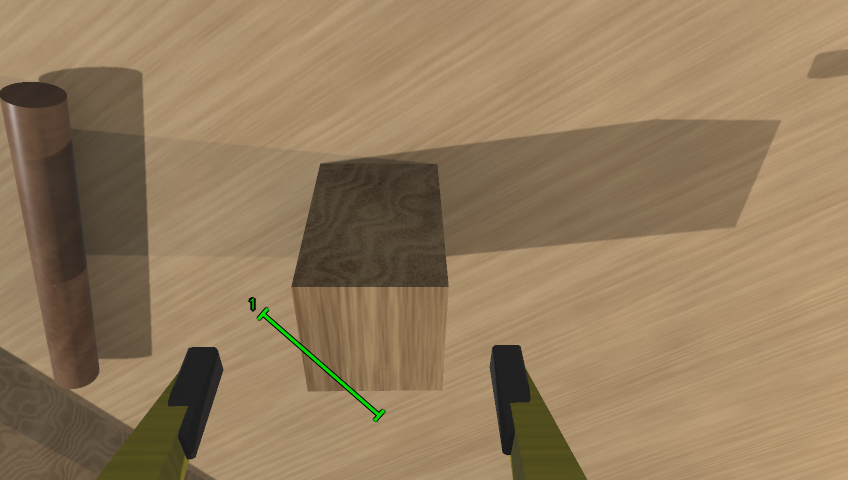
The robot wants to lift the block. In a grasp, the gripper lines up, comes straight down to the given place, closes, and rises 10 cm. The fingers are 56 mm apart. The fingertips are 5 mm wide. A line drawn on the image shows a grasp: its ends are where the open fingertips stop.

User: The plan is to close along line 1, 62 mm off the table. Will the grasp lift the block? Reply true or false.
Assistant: false
